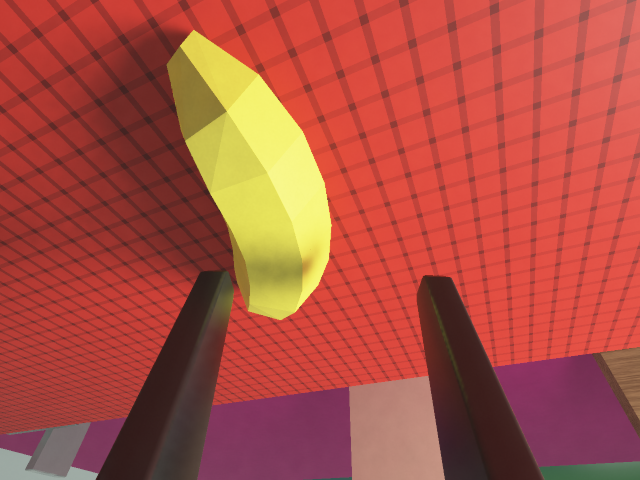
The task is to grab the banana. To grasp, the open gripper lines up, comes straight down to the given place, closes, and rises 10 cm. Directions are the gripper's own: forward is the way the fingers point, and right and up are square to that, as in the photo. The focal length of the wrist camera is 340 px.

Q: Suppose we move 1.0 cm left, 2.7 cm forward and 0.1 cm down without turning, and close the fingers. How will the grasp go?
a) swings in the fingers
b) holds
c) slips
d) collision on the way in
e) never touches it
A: b

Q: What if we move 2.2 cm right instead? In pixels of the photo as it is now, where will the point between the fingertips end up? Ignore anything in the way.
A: [405, 285]

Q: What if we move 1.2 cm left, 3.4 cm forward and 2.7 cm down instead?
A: [296, 256]

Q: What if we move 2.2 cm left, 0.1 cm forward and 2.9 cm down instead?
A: [258, 333]
